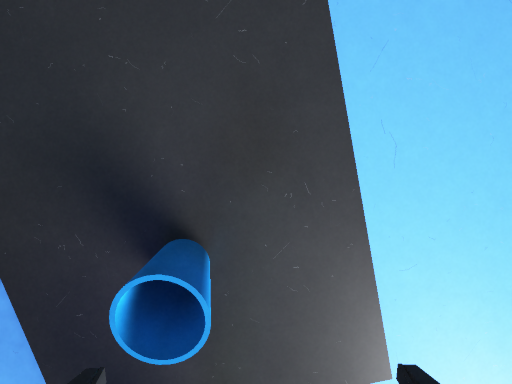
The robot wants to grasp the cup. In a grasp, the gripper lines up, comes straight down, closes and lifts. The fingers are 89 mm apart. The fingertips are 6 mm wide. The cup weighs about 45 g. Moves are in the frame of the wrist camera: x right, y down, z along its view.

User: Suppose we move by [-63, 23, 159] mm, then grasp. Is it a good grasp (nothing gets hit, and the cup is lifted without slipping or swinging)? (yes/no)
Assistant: yes

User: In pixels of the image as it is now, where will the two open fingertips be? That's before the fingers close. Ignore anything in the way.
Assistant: [106, 300] and [228, 299]

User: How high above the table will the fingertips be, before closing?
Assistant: 39 mm
